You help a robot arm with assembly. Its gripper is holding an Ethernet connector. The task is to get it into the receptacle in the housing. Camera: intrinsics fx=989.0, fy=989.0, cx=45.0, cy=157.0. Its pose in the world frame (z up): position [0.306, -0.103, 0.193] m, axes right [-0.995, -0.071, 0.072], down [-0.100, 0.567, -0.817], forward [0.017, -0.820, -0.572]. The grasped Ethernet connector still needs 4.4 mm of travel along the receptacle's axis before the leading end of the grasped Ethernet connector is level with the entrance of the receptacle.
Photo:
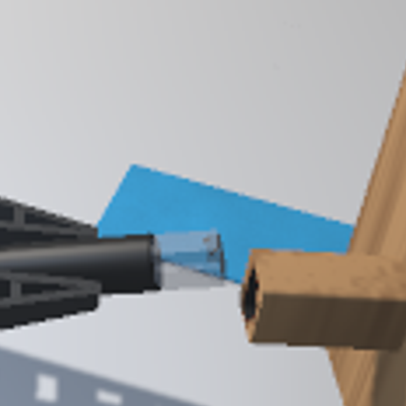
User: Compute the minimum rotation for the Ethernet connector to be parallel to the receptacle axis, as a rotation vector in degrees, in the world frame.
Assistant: [1, -19, 11]

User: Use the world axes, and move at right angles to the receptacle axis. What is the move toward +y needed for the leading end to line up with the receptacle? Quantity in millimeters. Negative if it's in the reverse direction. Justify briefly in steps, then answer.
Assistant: Move toward the bottom of the picture ≈ 7.9 mm, along [-0.05, 0.66, -0.75]
Move further from the camera ≈ -9.0 mm, along [0.05, -0.75, -0.66]
y: 7.9 × 0.66 + -9.0 × -0.75 = 12.0 mm
Answer: 12.0

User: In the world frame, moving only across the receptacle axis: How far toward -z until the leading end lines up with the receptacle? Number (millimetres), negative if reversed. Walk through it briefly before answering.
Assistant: Move toward the bottom of the picture ≈ 7.9 mm, along [-0.05, 0.66, -0.75]
Move further from the camera ≈ -9.0 mm, along [0.05, -0.75, -0.66]
z: 7.9 × -0.75 + -9.0 × -0.66 = 0.0 mm
Answer: 0.0

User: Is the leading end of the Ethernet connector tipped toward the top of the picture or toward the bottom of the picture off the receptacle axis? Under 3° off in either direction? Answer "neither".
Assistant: up

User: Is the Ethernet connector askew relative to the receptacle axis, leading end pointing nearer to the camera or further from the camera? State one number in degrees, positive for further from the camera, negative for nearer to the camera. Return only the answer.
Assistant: -21

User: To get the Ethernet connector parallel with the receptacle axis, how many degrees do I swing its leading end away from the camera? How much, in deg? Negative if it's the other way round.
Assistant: 21

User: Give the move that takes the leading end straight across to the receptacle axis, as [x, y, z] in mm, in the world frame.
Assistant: [-0.9, 11.9, 0.0]

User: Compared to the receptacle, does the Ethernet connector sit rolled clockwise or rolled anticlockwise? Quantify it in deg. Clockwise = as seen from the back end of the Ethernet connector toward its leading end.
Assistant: Can't tell exactly from this view: probably between 14° clockwise and 18° anticlockwise. A closer look or another angle would help.
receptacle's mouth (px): [250, 295]
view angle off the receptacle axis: 76°
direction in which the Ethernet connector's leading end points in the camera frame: [0.95, -0.10, -0.30]
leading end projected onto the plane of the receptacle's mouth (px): [241, 259]
